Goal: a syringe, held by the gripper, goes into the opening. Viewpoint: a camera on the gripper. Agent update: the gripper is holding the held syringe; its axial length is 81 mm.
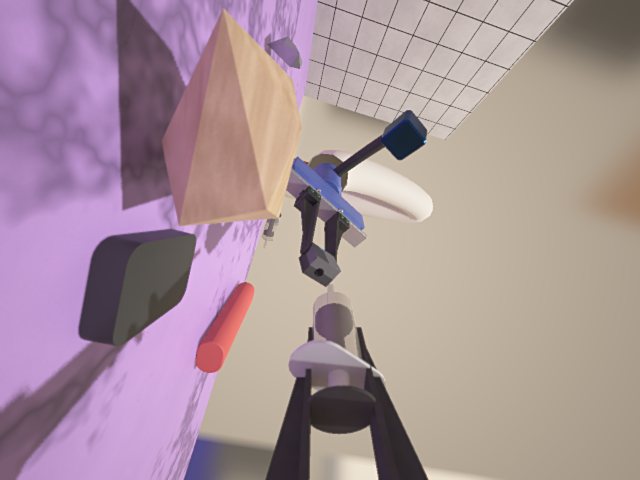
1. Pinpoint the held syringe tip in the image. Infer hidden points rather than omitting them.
[331, 286]
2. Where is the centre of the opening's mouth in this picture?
[319, 272]
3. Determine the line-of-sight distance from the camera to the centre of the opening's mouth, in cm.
18.2 cm
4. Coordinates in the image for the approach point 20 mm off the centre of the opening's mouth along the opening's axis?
[325, 289]
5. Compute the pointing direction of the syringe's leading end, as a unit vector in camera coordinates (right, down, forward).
[-0.01, -0.42, 0.91]
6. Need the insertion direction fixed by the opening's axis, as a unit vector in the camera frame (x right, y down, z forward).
[-0.20, -0.44, 0.88]
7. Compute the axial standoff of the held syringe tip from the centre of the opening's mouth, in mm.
16.2 mm
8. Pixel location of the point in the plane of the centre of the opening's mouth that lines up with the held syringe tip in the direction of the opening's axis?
[325, 273]
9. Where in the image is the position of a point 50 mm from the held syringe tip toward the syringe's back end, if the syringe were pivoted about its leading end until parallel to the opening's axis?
[354, 346]
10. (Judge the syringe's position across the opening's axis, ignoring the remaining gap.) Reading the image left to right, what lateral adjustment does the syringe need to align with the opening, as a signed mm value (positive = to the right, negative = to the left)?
-4.3 mm
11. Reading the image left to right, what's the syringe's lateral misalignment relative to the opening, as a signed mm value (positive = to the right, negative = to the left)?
+4.3 mm
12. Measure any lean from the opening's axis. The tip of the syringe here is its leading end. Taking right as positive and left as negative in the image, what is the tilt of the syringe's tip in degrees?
10.1°
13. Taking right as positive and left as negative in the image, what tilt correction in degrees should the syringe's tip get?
-10.1°
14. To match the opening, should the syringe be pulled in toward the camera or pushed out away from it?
Pulled in
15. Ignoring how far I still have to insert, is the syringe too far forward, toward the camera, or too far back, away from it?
It's too far back.
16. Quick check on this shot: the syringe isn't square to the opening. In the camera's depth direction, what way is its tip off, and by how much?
Away from the camera, 4.7°
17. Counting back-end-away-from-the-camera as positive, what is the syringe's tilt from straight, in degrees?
-4.7 degrees
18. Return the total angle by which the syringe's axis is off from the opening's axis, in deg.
11.2 degrees
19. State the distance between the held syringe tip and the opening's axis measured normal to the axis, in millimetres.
5.3 mm
